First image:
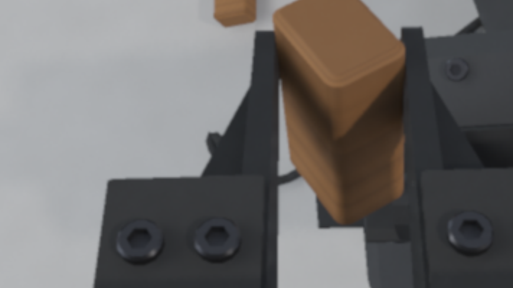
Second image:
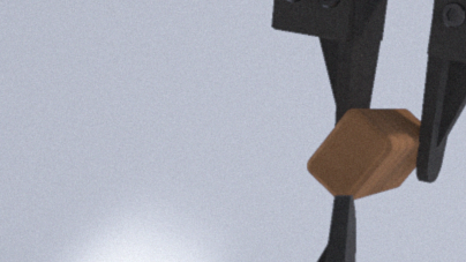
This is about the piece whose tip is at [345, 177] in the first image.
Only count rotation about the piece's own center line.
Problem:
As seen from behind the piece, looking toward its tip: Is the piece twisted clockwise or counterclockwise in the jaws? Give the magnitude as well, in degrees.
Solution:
counterclockwise, 31.2°
